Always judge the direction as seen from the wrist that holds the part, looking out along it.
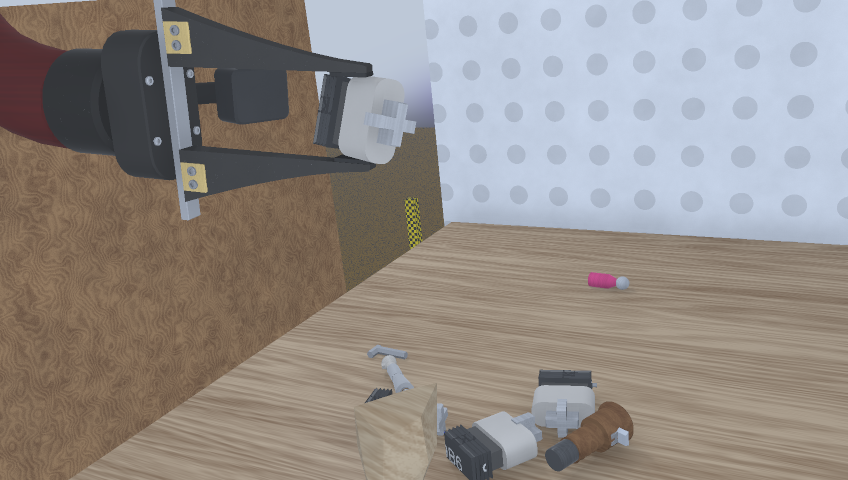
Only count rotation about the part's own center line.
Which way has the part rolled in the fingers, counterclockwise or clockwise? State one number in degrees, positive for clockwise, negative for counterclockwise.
-15
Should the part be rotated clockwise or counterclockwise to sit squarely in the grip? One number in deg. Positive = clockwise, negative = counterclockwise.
15
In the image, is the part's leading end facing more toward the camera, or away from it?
toward
